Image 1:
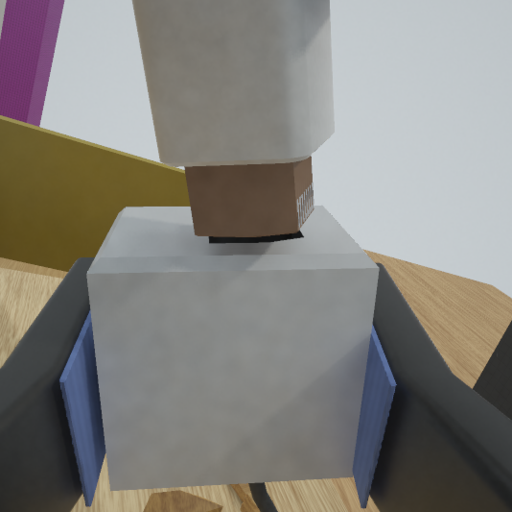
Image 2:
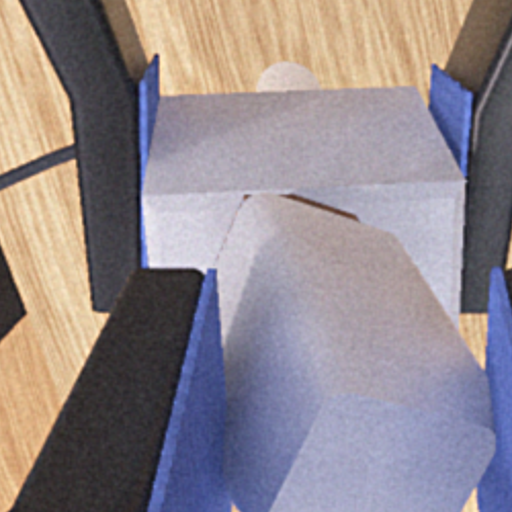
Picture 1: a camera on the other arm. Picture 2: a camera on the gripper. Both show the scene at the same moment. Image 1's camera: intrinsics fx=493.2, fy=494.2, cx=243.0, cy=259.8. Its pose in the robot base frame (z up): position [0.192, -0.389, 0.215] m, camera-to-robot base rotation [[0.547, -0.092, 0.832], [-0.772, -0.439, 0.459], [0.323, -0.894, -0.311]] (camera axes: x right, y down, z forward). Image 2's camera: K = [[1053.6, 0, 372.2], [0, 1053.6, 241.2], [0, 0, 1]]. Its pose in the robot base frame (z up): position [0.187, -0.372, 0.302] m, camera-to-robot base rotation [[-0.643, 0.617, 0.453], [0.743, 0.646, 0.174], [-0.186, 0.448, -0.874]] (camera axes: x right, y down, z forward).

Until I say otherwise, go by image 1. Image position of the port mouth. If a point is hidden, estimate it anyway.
(253, 227)
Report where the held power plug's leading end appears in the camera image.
(259, 221)
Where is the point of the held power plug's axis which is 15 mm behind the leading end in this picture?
(247, 102)
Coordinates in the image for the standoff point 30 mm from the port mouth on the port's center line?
(258, 3)
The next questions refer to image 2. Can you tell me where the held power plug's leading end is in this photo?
(281, 245)
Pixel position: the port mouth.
(280, 294)
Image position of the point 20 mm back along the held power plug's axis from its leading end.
(318, 336)
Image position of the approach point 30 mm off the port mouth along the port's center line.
(297, 451)
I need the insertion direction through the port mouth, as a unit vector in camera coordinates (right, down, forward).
[-0.13, -0.45, 0.89]
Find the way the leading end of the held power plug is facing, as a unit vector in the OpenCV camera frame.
[-0.25, -0.43, 0.87]
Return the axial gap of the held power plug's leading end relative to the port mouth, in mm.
3.6 mm
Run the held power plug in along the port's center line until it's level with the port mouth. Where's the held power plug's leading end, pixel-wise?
(280, 231)
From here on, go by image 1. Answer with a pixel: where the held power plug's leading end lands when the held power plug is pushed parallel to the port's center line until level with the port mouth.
(258, 246)
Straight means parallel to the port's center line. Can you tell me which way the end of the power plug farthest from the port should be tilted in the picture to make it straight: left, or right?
Right
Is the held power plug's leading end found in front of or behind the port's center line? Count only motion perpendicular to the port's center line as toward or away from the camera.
In front
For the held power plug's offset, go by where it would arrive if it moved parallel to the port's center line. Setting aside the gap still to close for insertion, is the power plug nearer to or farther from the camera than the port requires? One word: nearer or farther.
nearer
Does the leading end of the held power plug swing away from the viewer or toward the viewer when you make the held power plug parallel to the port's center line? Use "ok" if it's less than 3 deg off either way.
ok
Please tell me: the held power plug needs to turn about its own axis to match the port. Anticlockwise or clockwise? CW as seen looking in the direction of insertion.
Anticlockwise
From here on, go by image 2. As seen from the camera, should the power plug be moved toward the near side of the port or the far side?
far
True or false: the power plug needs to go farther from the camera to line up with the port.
True
